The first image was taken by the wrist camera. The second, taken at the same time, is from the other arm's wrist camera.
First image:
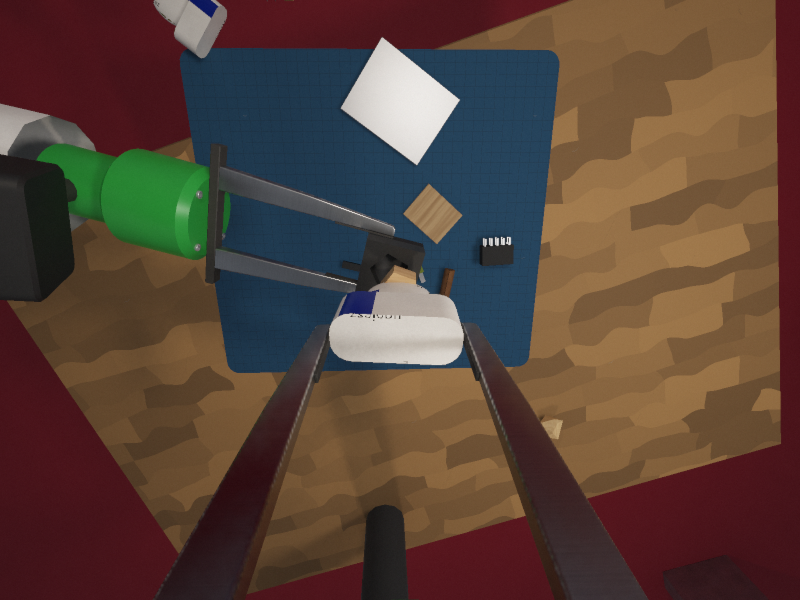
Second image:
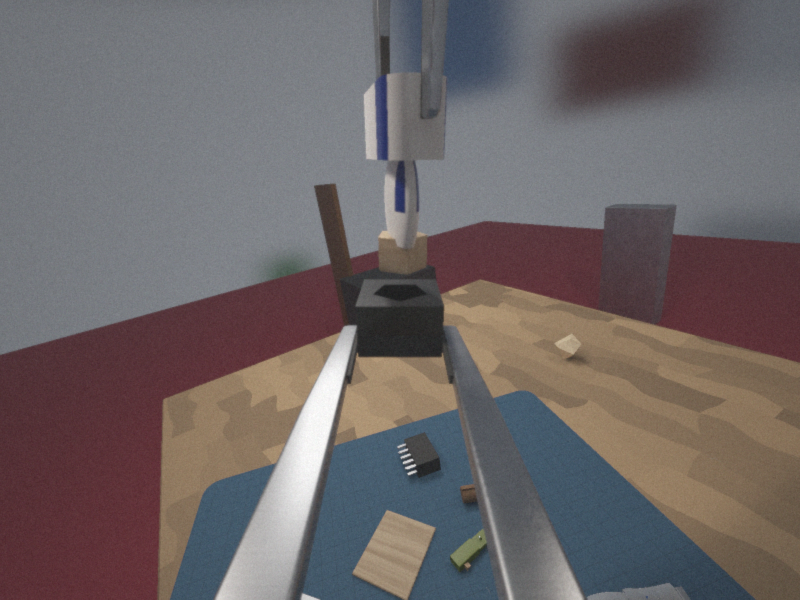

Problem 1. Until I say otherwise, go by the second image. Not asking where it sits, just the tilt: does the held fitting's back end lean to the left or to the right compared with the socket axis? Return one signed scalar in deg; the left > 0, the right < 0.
0

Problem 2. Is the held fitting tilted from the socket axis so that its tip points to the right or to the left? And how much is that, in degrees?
0°

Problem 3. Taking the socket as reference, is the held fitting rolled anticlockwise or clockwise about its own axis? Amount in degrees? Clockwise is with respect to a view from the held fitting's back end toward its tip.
13° anticlockwise

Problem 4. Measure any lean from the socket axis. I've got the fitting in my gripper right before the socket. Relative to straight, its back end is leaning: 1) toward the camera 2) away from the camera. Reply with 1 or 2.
1

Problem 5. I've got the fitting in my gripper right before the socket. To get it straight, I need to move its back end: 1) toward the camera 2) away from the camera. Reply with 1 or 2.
2

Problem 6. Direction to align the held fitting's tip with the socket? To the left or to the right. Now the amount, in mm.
0.7 mm left

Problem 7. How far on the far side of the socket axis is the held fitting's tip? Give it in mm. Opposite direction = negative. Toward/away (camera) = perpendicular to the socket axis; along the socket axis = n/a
6.9

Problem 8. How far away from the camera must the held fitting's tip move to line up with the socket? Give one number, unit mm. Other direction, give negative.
-6.9
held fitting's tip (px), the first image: (399, 281)
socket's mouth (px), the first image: (389, 272)
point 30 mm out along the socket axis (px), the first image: (388, 290)
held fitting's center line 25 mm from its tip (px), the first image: (398, 297)
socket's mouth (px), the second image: (400, 291)
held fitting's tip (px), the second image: (401, 267)
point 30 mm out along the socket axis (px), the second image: (400, 225)
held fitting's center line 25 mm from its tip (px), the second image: (401, 212)
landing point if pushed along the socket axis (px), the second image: (401, 286)
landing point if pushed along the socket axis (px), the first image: (399, 276)
